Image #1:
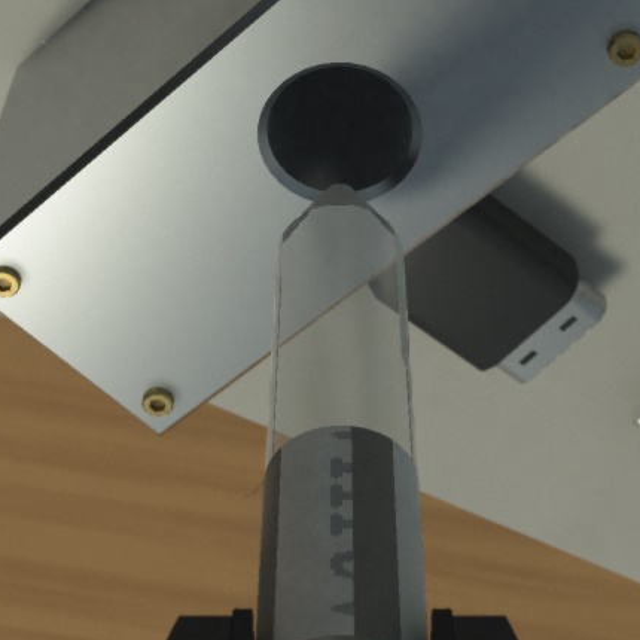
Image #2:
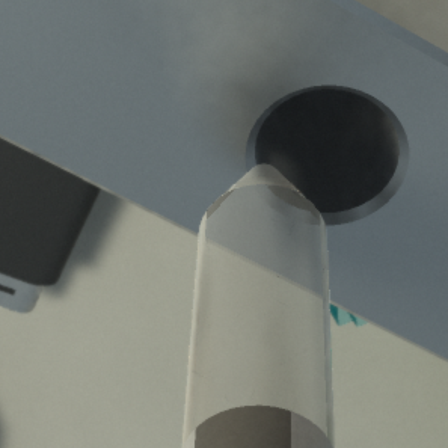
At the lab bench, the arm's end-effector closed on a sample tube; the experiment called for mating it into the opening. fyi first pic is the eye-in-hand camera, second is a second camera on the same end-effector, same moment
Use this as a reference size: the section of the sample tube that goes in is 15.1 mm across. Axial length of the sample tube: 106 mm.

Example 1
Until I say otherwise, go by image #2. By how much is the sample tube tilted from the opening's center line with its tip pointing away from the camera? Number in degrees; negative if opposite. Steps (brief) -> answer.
Tip at (264, 176)
30 mm back along its center line: (261, 323)
If it were straight, that would be at (261, 323)
The difference has a component of 0.0 px farther from the camera
At about 7.35 px/mm, that's 0.0 / 7.35 = 0.0 mm
Its back end leans asin(0.0 / 30) = 0° that way
=> 0
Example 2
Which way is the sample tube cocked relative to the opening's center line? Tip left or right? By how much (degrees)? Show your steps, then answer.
Tip at (264, 176)
30 mm back along its center line: (261, 323)
If it were straight, that would be at (261, 323)
The difference has a component of 0.0 px left
At about 9.21 px/mm, that's 0.0 / 9.21 = 0.0 mm
Its back end leans asin(0.0 / 30) = 0° that way
=> 0°
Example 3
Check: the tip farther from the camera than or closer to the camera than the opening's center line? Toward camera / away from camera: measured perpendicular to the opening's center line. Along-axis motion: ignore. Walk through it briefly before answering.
Image #2: tip at (264, 176), opening at (327, 157)
Image #1: tip at (339, 196), opening at (339, 135)
Let g be the gap along the axis, d the offset away from image #2's camera, and s the offset to the right in image #2
s ≈ -7.8 mm
In image #2 it looks 2.1 mm out along the axis: 0.52 g + 0.85 d + 0.03 s = 2.1
In image #1 it looks 0.0 mm across the axis (right is positive): 0.96 d + 0.26 s = 0.0
Solving: g = 1.0 mm, d = 2.1 mm
=> Farther
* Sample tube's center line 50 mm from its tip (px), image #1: (341, 466)
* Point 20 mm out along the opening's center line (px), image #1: (340, 225)
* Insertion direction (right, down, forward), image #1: [0.00, -0.57, 0.82]
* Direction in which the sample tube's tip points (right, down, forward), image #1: [0.00, -0.57, 0.82]
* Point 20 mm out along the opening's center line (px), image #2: (331, 249)
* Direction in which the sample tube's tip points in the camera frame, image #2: [0.02, -0.56, 0.83]
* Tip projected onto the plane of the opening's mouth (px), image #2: (264, 172)
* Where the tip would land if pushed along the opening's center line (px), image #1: (339, 191)
